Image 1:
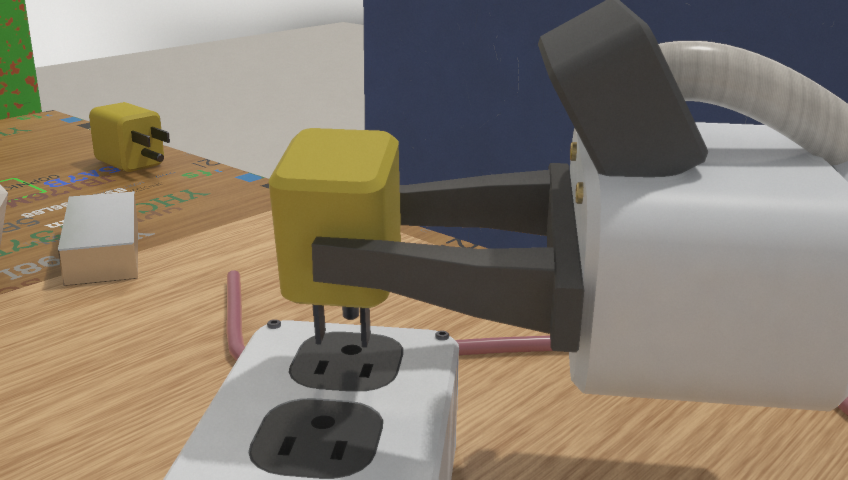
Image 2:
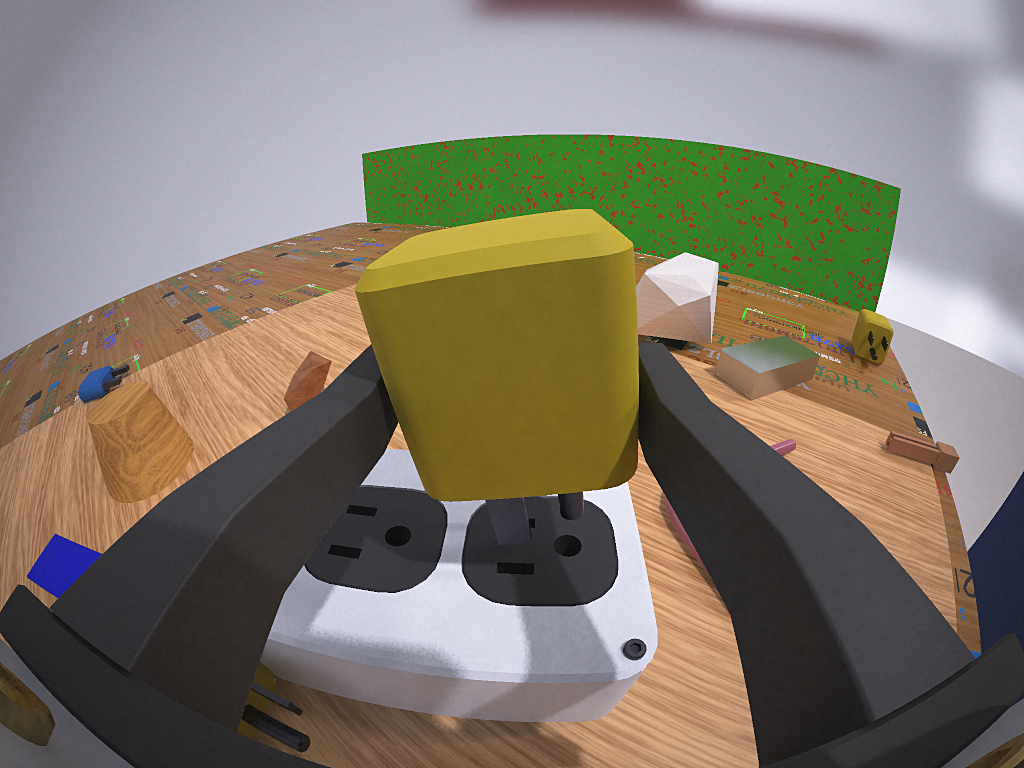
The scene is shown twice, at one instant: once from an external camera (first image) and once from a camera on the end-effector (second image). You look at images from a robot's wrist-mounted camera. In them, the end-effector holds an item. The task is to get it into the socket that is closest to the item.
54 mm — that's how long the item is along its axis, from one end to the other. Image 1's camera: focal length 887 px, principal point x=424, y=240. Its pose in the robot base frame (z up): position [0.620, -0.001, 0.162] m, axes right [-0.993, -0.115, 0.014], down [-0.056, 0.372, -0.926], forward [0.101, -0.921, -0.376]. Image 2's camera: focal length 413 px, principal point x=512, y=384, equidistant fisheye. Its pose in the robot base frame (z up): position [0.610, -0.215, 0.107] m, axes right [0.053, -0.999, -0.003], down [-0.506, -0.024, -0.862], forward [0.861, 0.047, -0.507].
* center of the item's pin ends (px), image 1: x=347, y=328
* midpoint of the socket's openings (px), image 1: x=347, y=359
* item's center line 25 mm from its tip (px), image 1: x=342, y=252
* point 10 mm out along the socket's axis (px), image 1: x=346, y=328
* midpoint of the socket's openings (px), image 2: x=540, y=545
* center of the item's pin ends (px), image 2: x=542, y=515
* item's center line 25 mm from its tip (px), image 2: x=524, y=412
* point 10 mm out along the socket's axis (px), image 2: x=542, y=515
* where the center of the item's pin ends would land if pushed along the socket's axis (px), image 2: x=540, y=545
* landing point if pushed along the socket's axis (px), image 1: x=347, y=359
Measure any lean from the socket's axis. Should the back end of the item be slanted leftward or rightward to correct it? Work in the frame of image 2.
It should be slanted rightward.
